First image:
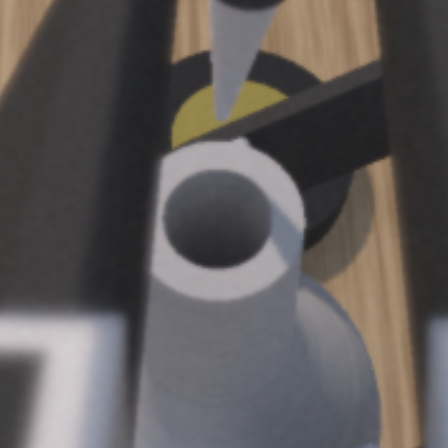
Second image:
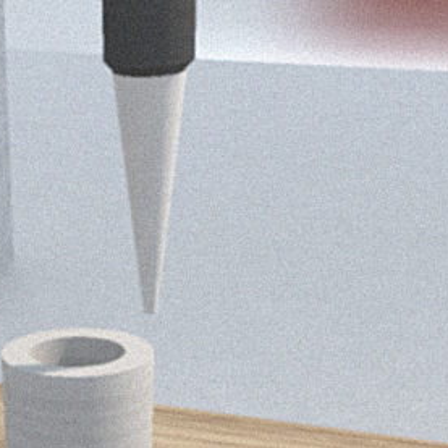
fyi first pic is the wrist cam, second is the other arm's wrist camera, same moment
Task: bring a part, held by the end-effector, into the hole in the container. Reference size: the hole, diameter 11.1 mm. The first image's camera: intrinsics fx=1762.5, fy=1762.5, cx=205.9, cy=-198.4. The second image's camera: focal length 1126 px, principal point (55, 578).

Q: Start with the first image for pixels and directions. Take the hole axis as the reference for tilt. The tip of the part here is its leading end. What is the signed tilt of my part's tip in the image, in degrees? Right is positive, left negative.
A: -5°
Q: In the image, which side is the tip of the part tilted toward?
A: Left
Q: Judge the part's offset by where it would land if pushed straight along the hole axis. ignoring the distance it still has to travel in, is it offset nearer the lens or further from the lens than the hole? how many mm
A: further from the lens, 9 mm
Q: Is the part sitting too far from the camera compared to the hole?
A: Yes
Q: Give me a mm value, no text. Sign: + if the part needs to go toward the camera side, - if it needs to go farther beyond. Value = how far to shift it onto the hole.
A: 9
